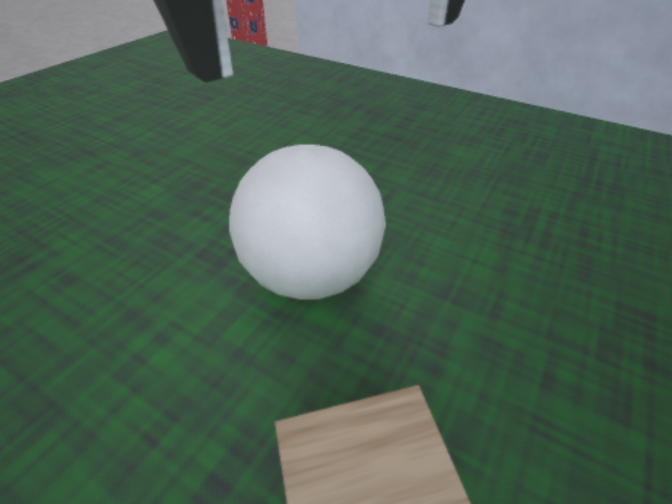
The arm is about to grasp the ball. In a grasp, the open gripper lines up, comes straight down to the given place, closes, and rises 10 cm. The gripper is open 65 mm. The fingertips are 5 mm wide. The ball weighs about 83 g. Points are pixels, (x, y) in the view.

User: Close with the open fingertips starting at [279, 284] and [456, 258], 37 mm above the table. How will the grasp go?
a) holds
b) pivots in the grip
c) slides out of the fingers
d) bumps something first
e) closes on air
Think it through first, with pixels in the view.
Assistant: Way in: clear.
Between the pads: nothing. They close 3 mm to the side of it.
Answer: e
